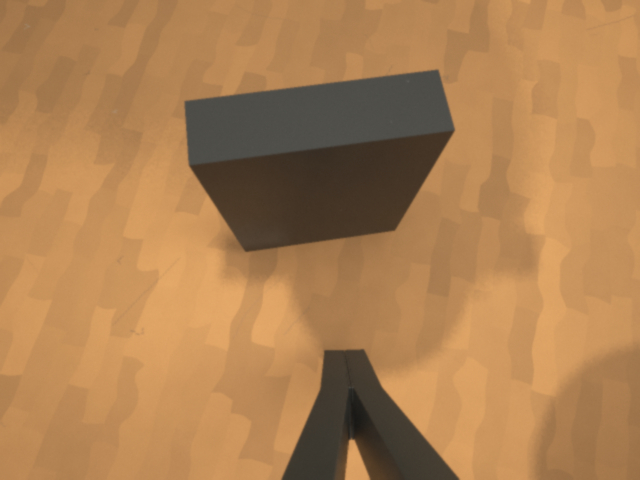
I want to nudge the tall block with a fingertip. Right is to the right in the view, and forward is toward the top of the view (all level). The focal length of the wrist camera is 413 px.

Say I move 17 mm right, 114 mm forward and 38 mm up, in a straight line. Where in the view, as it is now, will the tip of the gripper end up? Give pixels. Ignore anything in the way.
(392, 38)

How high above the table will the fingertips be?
44 mm

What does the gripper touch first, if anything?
The tall block

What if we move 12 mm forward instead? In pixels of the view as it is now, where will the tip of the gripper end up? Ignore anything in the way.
(344, 339)

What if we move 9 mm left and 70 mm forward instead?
(321, 194)

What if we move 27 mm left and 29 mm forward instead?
(273, 293)

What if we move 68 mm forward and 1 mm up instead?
(341, 198)

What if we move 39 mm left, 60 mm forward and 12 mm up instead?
(240, 206)
